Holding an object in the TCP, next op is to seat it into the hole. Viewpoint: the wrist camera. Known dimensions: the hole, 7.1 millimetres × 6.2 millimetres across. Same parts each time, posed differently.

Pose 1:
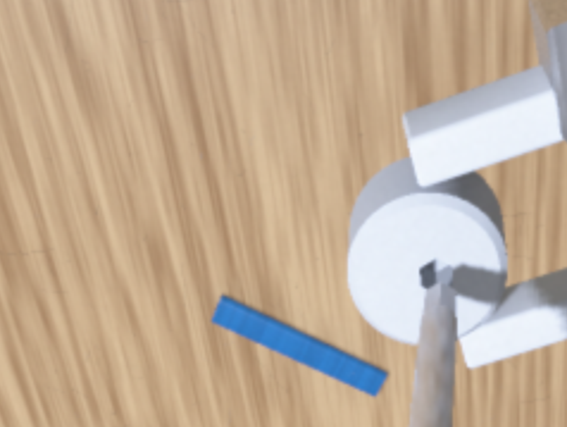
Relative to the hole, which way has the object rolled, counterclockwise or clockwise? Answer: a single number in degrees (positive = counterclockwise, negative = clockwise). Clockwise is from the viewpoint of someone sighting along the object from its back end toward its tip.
-3
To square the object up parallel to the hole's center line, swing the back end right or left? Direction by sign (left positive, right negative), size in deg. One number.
-3
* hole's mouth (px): (436, 276)
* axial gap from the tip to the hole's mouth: 9.9 mm

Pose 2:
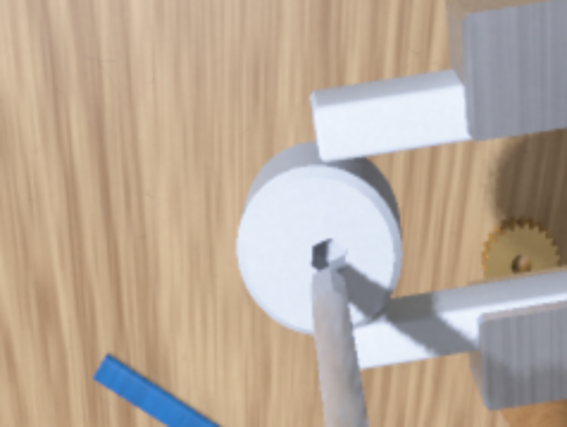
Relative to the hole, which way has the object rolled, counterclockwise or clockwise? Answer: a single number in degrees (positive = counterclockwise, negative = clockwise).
-3
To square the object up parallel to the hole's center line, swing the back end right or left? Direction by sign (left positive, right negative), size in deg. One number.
5
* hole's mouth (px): (328, 258)
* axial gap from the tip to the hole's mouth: 7.6 mm

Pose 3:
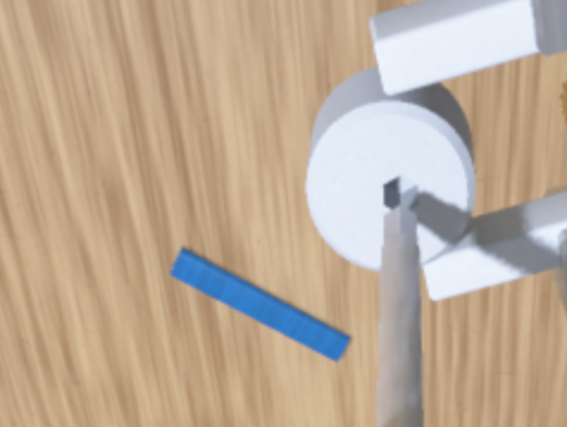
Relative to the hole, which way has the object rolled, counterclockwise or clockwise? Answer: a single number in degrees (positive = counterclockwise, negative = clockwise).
0
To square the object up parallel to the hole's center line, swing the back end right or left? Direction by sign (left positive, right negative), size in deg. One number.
0
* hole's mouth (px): (400, 195)
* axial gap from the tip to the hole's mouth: 9.8 mm

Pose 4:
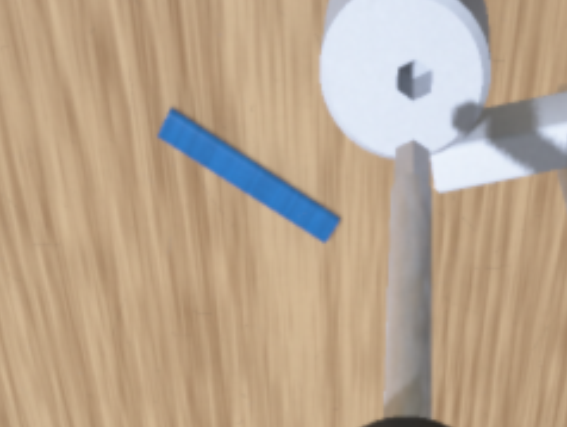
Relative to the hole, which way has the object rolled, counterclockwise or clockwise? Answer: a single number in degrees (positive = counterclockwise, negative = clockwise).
0
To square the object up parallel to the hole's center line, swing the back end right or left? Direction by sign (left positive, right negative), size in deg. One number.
0
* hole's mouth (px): (414, 80)
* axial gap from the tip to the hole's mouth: 24.5 mm

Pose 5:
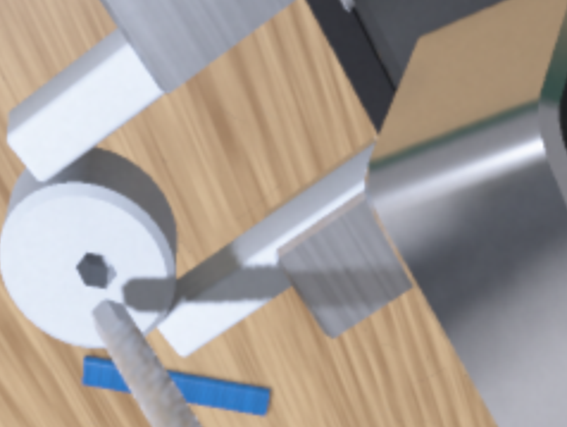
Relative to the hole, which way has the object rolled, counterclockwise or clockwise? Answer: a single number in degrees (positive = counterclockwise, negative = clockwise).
-16
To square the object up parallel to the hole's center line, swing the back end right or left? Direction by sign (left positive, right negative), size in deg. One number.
16
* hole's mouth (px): (96, 270)
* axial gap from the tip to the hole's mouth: 8.4 mm

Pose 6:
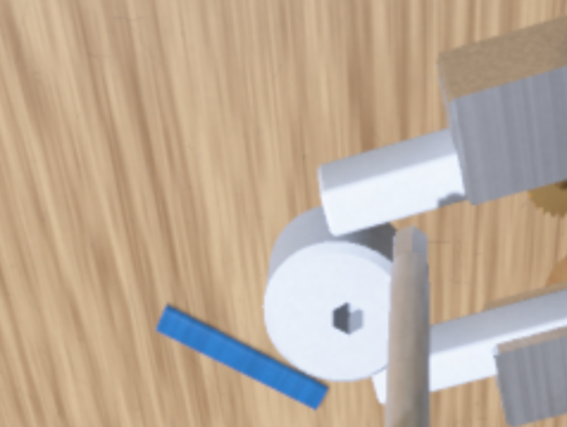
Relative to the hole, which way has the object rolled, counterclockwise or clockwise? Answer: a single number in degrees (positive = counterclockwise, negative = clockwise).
-7
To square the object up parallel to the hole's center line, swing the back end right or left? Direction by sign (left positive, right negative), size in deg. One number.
-1
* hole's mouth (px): (348, 318)
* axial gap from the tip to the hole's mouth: 13.7 mm

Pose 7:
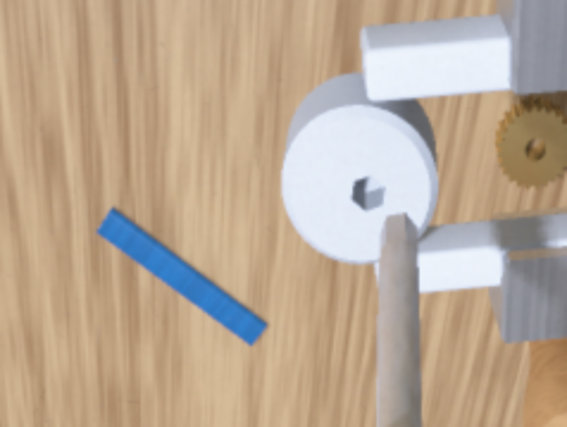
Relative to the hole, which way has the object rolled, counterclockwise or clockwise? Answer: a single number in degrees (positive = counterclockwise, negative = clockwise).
-10
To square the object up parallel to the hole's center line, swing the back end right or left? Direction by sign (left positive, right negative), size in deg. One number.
0
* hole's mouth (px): (368, 193)
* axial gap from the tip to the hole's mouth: 27.1 mm

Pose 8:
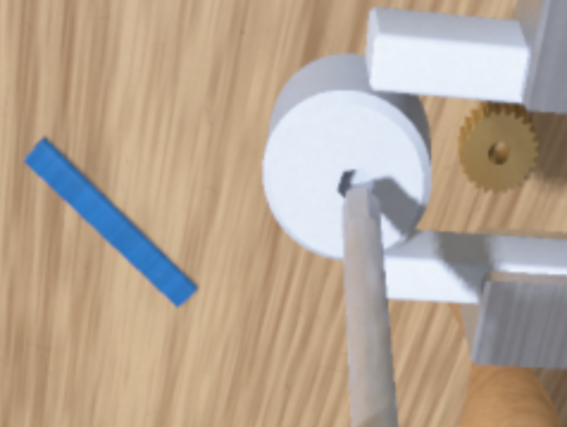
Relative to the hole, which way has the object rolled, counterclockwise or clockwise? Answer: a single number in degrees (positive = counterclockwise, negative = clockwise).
-1
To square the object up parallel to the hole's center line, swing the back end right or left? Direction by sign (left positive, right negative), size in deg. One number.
4
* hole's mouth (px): (356, 187)
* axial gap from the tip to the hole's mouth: 12.6 mm
